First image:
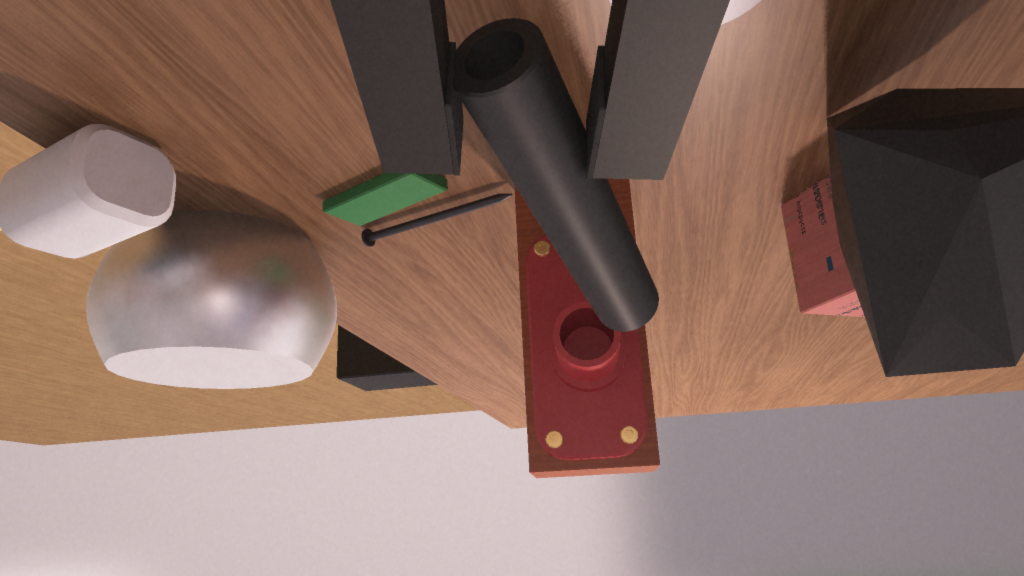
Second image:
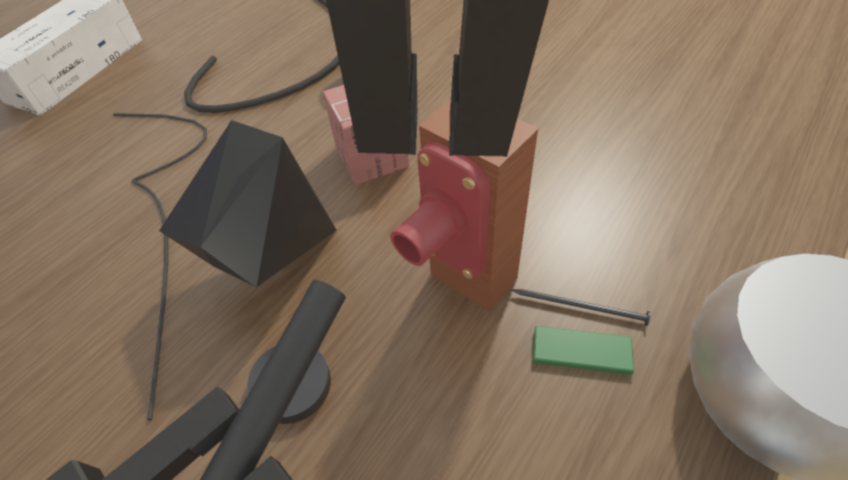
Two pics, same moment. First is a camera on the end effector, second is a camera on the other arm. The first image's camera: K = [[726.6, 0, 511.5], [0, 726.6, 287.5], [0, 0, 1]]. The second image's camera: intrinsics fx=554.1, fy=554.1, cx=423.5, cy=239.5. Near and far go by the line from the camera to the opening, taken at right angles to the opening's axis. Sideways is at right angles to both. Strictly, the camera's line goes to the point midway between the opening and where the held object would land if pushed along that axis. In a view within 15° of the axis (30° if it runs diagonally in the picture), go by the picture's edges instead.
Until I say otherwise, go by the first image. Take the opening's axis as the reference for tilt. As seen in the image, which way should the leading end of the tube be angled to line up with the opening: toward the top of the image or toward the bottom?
top
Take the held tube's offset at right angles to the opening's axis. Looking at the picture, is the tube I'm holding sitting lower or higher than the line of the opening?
lower
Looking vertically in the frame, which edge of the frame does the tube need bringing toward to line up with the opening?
The top edge
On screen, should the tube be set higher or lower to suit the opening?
higher
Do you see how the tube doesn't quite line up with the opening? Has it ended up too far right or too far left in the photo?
It's ended up too far right.
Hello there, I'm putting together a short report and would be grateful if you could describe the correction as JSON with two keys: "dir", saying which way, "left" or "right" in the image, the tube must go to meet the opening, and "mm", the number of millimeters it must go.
{"dir": "left", "mm": 9.1}
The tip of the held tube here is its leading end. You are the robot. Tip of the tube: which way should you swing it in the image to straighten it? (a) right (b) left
b
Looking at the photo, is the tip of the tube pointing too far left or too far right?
It's pointing too far right.
